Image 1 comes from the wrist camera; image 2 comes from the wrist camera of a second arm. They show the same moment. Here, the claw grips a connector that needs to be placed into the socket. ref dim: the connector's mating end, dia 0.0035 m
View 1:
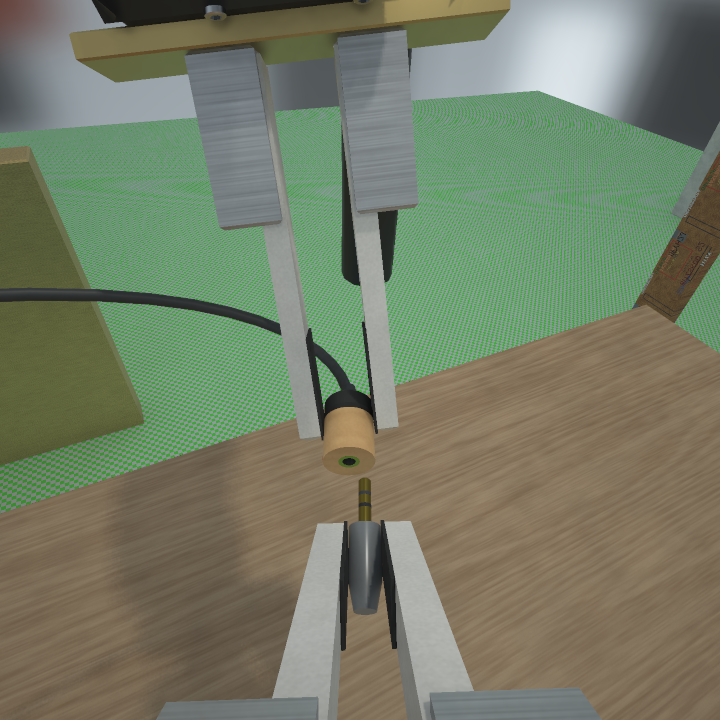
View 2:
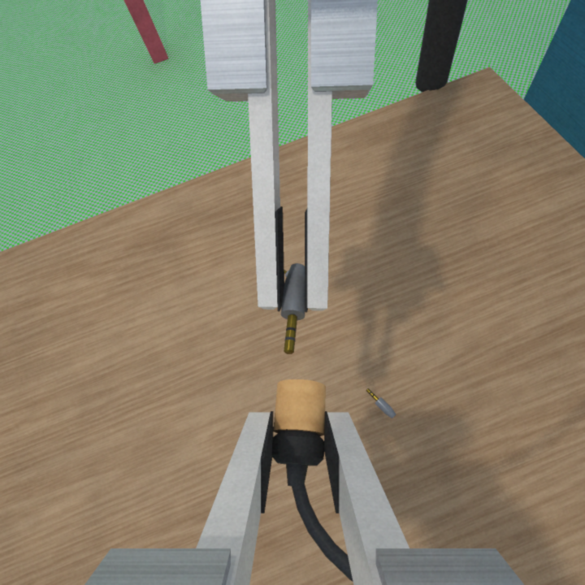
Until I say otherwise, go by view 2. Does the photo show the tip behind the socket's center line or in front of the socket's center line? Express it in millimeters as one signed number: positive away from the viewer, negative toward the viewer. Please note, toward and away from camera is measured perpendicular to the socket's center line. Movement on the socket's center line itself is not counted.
-4.9

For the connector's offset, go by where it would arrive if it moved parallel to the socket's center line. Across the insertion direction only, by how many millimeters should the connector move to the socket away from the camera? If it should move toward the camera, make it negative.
+4.9 mm
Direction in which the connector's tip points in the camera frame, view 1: [0.00, -0.73, 0.68]
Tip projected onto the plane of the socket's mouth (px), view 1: [363, 451]
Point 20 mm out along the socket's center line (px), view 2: [304, 330]
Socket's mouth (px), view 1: [349, 461]
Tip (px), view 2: [288, 353]
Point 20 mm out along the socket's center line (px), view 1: [349, 524]

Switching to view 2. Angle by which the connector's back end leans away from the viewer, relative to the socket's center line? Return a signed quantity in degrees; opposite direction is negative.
1
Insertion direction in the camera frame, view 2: [-0.07, 0.89, -0.46]
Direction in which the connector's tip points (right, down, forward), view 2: [-0.09, 0.87, -0.48]
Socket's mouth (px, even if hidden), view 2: [301, 385]
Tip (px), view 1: [364, 479]
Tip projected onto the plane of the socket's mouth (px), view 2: [286, 380]
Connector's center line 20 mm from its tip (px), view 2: [294, 300]
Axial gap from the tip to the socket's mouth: 9.3 mm

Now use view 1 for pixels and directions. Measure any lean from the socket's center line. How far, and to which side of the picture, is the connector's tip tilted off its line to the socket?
2° to the right

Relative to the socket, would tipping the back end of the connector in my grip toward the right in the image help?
Yes
